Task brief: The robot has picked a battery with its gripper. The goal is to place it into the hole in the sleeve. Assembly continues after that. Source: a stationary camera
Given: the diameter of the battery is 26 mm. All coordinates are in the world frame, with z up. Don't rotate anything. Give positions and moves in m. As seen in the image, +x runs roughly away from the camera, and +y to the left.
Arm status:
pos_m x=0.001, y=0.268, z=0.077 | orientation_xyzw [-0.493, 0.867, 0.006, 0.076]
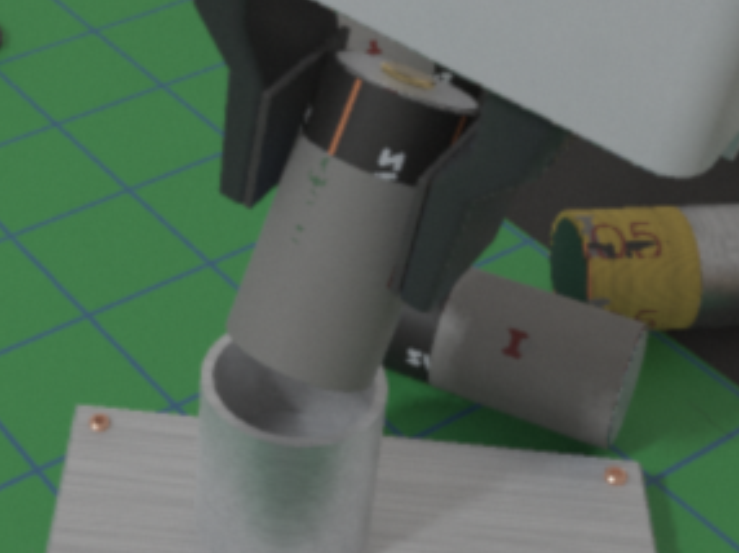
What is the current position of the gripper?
x=0.001, y=0.268, z=0.077
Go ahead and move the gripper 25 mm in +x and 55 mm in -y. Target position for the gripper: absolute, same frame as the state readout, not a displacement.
x=0.026, y=0.213, z=0.077
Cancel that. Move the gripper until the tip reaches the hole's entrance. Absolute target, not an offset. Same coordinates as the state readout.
x=0.007, y=0.268, z=0.066
